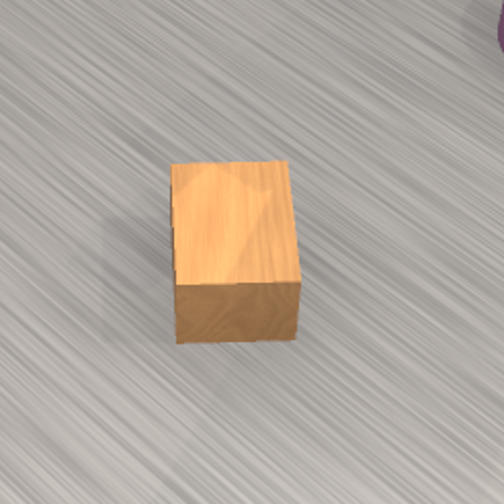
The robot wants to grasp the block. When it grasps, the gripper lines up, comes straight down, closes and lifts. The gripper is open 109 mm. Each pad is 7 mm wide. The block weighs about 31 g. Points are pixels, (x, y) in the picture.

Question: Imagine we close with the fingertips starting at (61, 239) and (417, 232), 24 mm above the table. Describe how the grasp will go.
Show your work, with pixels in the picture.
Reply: Way in: clear.
The fingers overlap it by 5 mm from their tips.
Width at the pads: 36 mm
Once gripped, the pads press on it head-on.
Weight: about 31 g
Center of mass: (232, 251), 2 mm horizontally from the middle of where it's gripped
The pads can hold that.
Answer: It's held firmly, and lifts cleanly.
